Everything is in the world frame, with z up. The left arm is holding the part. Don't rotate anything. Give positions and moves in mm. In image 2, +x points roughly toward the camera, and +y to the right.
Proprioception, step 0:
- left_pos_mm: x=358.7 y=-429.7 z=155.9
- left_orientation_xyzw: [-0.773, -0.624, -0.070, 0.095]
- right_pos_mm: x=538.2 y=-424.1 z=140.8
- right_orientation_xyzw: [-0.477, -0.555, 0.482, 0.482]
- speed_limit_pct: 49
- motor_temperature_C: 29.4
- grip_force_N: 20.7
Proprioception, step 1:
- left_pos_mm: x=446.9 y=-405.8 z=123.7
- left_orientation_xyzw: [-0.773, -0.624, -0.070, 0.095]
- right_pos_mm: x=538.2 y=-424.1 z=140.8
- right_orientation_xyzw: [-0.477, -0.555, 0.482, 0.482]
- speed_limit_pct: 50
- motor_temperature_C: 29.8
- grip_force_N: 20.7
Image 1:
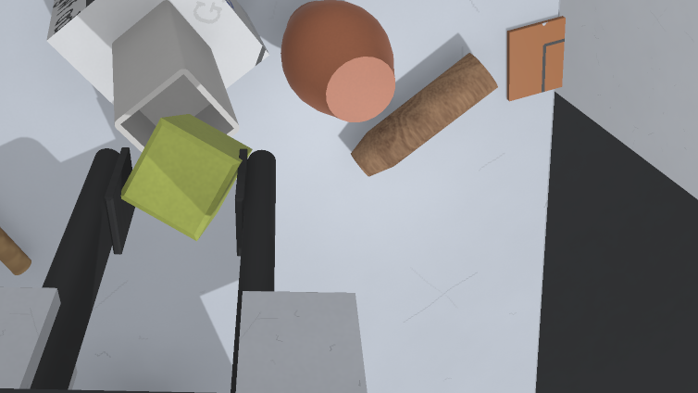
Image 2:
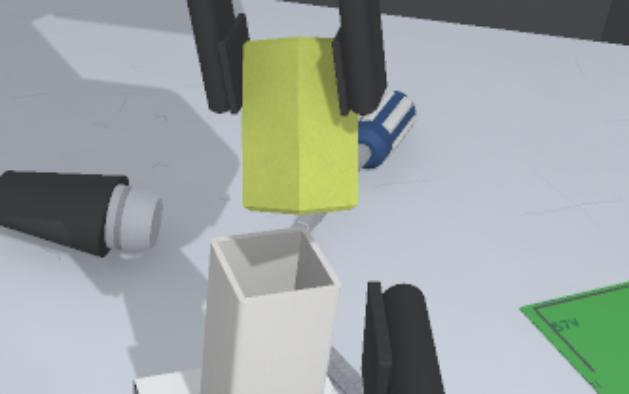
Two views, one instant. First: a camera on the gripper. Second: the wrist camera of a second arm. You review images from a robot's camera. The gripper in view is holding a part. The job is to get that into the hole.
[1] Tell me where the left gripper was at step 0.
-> x=358.7 y=-429.7 z=155.9
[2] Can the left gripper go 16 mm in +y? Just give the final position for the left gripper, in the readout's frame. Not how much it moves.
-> x=446.9 y=-389.8 z=123.7
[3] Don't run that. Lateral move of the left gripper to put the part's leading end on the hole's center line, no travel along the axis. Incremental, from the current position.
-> x=-2.3 y=-3.8 z=0.0
